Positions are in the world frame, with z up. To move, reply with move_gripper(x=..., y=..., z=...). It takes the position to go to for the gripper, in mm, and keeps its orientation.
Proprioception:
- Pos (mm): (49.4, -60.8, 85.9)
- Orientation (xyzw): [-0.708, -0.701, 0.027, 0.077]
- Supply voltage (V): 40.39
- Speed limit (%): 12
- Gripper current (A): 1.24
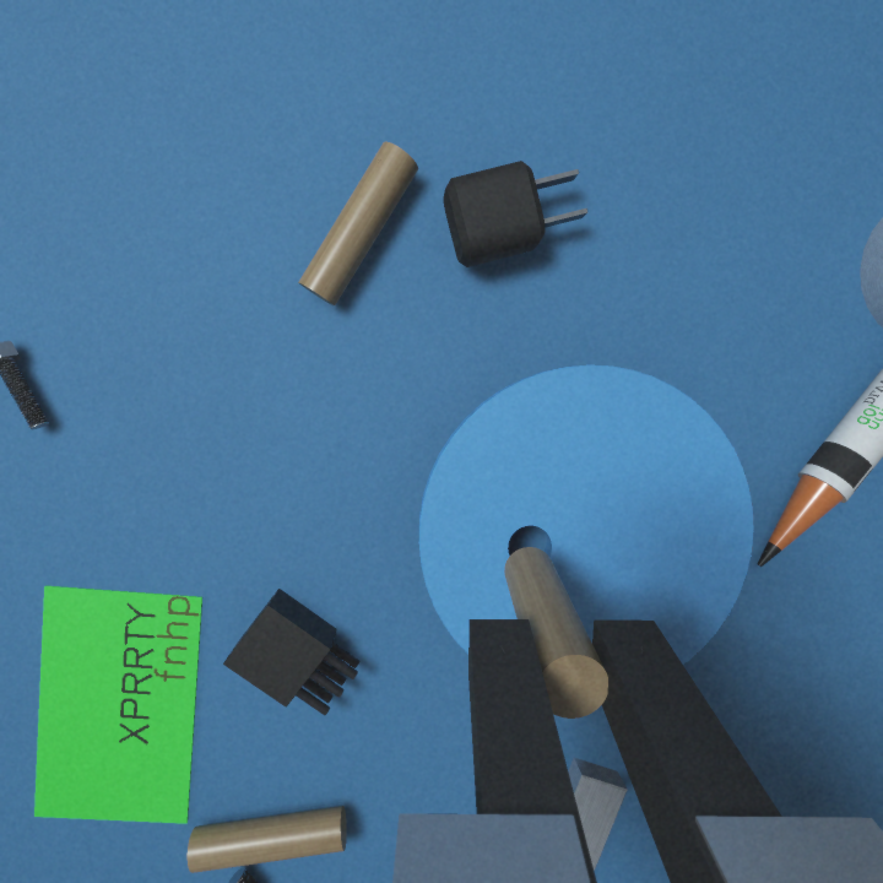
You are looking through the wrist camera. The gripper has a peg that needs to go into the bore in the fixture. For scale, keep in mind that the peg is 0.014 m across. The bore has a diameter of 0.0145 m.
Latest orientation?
[-0.708, -0.701, 0.027, 0.077]
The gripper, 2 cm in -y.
move_gripper(x=49.4, y=-80.8, z=85.9)
